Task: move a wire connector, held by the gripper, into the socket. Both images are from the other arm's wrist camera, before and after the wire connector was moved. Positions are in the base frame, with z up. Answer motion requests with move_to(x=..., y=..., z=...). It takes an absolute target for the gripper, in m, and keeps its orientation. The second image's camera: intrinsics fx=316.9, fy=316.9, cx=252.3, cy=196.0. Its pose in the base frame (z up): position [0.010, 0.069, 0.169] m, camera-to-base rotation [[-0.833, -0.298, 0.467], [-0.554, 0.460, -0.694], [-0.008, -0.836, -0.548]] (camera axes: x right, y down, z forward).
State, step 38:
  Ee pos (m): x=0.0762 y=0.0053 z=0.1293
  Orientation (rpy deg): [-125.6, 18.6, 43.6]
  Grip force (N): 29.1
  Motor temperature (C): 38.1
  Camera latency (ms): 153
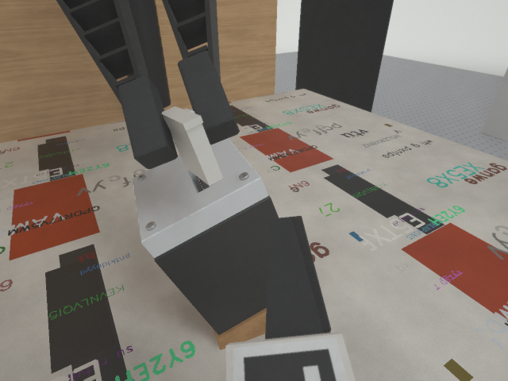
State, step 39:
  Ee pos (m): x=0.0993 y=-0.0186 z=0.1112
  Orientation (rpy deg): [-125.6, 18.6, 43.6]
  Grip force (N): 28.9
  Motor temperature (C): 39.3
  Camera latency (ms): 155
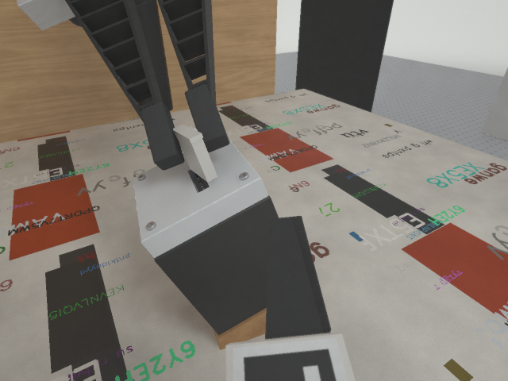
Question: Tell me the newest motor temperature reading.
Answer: 39.3 C

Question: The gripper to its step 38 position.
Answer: move_to(x=0.0762, y=0.0053, z=0.1293)

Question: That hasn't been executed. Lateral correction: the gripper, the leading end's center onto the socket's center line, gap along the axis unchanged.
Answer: move_to(x=0.1014, y=-0.0162, z=0.1101)

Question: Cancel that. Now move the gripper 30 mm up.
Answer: move_to(x=0.0993, y=-0.0186, z=0.1412)
